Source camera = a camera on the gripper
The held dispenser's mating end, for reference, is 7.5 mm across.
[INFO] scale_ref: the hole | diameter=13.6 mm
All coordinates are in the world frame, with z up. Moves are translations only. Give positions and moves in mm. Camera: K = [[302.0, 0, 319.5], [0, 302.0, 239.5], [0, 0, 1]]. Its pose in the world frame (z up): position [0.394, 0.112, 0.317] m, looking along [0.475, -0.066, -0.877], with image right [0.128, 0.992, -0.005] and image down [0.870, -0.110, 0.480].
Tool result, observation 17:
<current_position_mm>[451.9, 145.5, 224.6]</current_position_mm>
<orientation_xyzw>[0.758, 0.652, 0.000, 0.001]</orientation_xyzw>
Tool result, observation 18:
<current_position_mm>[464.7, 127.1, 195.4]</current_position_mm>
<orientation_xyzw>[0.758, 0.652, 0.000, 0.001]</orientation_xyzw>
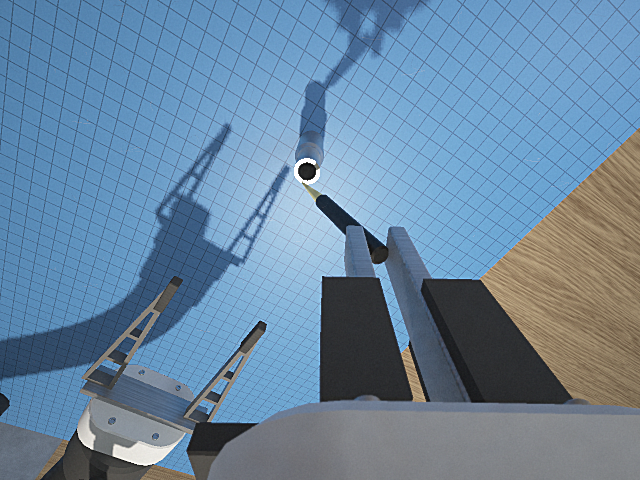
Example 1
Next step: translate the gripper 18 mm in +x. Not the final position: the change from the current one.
[18.0, 0.0, 0.0]
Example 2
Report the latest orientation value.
[0.758, 0.652, 0.000, 0.001]
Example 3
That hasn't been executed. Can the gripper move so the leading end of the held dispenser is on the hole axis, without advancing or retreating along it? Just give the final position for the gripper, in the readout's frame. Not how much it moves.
[457.6, 131.7, 195.4]
